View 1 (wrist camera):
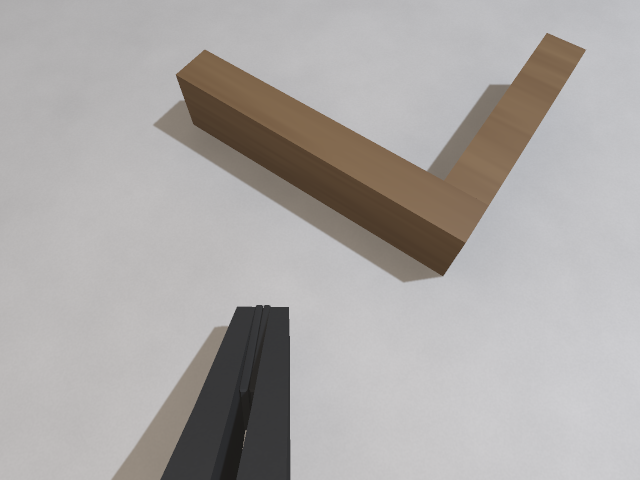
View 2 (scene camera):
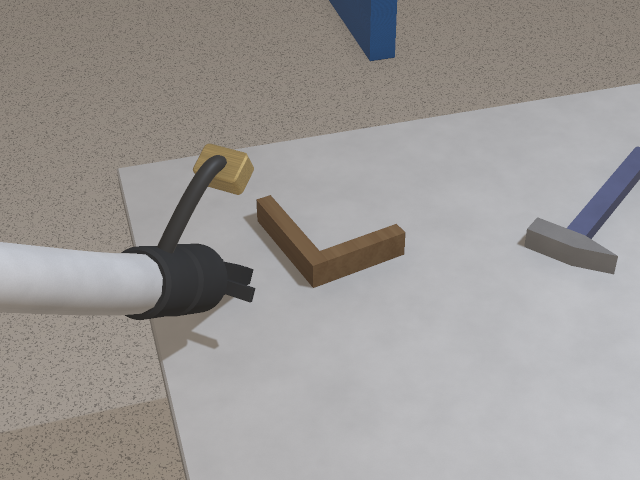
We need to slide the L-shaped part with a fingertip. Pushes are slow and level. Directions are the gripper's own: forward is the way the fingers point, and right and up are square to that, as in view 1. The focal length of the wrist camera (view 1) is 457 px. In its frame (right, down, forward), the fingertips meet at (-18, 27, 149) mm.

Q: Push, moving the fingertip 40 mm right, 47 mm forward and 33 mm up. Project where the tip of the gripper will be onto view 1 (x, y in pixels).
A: (378, 176)

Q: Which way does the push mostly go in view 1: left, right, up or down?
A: up

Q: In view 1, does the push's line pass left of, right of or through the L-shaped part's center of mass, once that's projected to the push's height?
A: Through it

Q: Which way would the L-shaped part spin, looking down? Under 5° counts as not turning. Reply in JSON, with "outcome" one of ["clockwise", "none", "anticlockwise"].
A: {"outcome": "none"}
